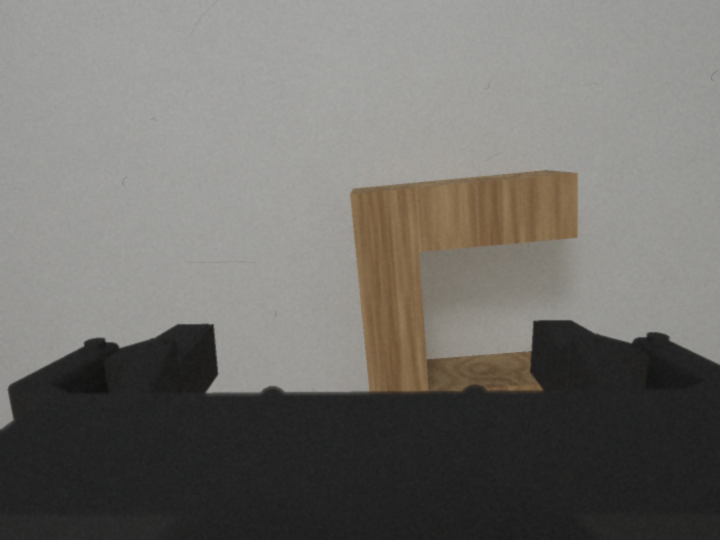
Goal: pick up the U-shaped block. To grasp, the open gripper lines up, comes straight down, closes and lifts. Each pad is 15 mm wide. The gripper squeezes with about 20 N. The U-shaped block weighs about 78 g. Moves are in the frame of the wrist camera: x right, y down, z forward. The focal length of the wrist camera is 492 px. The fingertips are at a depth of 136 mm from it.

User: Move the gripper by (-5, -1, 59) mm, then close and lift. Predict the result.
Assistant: It's held firmly, and lifts cleanly.

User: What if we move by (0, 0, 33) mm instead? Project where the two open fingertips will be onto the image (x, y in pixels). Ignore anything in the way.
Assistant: (244, 333) and (497, 331)

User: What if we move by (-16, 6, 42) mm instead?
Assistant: (206, 348) and (446, 346)

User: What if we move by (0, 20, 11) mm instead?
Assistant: (227, 411) and (518, 409)

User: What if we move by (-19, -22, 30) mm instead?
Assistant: (187, 271) and (444, 268)

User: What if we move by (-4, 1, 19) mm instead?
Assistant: (220, 341) and (496, 338)

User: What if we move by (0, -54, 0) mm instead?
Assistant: (216, 157) and (531, 151)

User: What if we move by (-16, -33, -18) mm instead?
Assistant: (126, 224) and (488, 219)

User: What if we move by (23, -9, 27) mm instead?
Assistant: (308, 308) and (573, 305)
